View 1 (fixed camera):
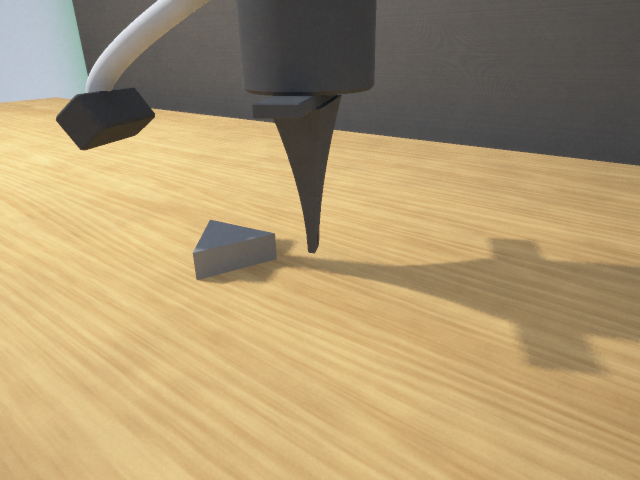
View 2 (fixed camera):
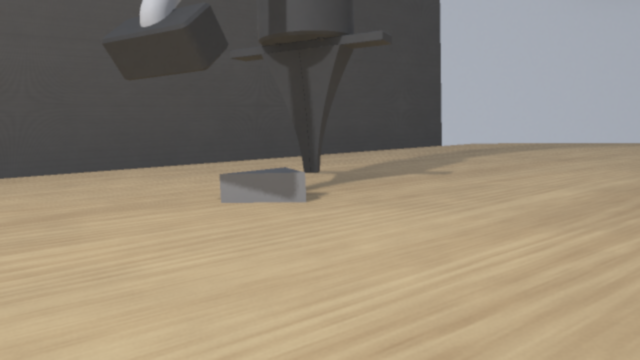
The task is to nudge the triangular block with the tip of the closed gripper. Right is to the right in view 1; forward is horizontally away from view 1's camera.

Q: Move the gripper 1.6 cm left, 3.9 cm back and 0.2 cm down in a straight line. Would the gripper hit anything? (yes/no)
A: no
